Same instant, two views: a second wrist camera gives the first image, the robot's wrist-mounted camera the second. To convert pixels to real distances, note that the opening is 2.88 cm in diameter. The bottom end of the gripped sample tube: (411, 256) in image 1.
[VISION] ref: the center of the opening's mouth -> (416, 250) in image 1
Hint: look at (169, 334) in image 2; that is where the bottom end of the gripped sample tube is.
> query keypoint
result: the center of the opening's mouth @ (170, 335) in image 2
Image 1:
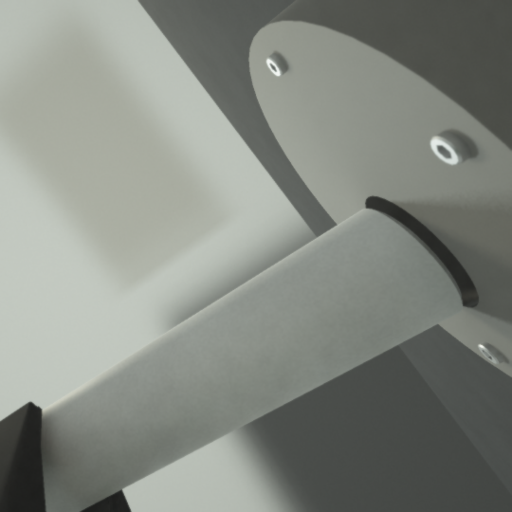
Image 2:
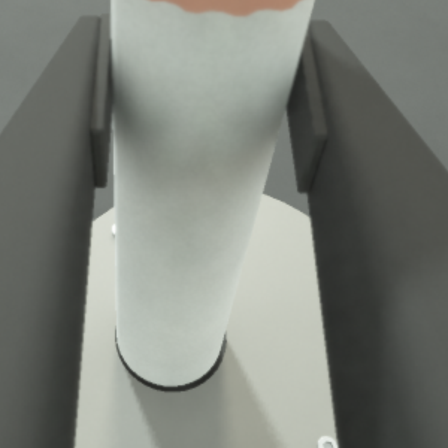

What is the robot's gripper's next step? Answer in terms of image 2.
It's lined up and straight, so slide it straight in.

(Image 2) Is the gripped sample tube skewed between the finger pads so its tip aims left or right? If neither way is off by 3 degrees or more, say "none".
none
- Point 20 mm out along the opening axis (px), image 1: (327, 302)
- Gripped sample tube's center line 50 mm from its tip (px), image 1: (207, 374)
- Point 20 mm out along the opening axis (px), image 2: (174, 300)
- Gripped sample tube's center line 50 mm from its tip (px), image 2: (181, 232)
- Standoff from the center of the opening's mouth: 1.5 mm
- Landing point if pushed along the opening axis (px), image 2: (168, 336)
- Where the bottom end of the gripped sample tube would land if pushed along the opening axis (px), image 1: (418, 252)

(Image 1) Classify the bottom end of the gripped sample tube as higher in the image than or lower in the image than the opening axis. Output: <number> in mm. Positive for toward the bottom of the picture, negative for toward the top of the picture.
0.6
